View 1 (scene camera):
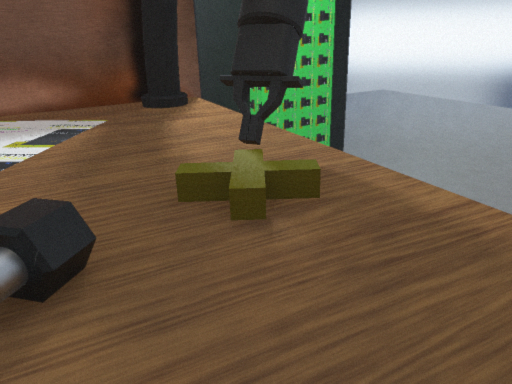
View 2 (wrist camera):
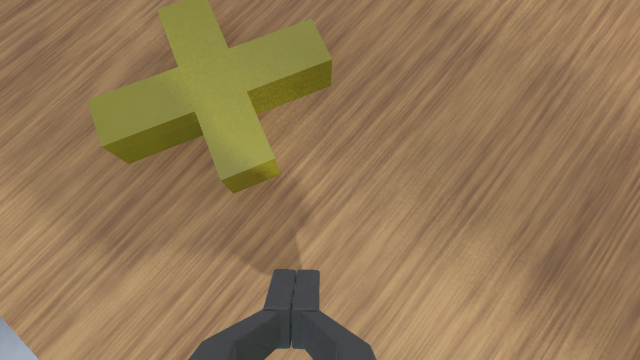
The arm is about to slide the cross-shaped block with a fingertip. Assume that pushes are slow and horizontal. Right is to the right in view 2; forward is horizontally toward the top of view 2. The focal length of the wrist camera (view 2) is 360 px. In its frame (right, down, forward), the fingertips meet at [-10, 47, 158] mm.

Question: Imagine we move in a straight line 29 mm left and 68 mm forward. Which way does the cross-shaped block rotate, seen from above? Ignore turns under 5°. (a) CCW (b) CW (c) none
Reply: c

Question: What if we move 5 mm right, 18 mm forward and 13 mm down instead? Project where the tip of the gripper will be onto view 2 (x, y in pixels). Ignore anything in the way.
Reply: [308, 247]
